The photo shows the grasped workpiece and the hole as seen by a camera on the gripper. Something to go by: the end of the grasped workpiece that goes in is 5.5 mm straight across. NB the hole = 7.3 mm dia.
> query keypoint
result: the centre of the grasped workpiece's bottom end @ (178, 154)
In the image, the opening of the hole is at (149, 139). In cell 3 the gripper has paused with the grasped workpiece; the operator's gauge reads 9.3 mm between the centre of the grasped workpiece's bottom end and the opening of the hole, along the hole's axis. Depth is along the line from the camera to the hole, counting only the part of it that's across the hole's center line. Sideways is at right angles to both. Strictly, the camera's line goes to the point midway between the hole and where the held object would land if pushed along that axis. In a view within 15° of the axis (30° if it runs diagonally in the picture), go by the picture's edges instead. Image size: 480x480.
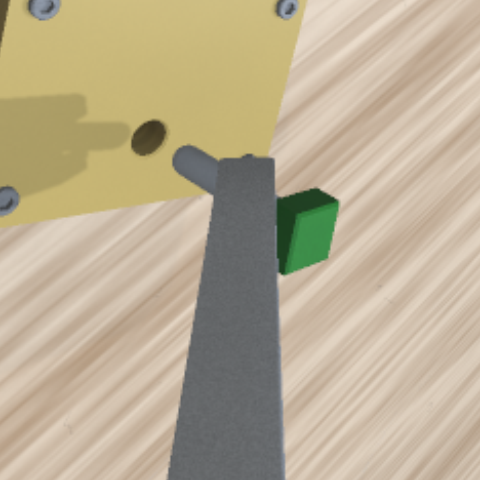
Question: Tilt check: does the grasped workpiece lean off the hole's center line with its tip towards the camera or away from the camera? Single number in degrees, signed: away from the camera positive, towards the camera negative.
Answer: -3.8

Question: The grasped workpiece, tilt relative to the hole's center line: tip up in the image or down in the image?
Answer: Down
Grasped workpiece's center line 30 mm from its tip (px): (295, 227)
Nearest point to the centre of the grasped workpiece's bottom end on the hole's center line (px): (174, 162)
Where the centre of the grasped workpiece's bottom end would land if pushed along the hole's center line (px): (152, 131)
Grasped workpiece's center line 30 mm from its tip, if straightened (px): (275, 242)
